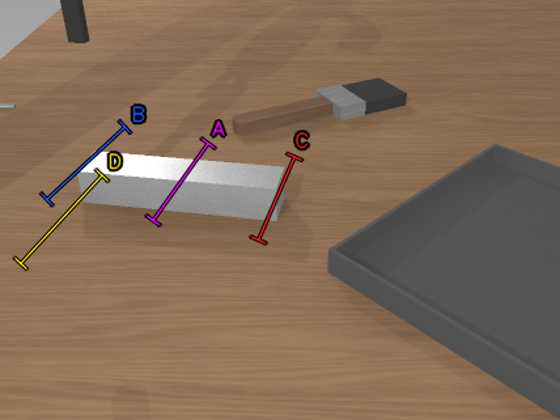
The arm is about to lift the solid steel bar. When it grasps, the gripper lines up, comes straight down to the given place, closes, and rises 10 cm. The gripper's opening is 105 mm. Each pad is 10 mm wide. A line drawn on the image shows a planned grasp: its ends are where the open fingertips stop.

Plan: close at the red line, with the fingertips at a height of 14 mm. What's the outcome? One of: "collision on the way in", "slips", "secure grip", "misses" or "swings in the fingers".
swings in the fingers
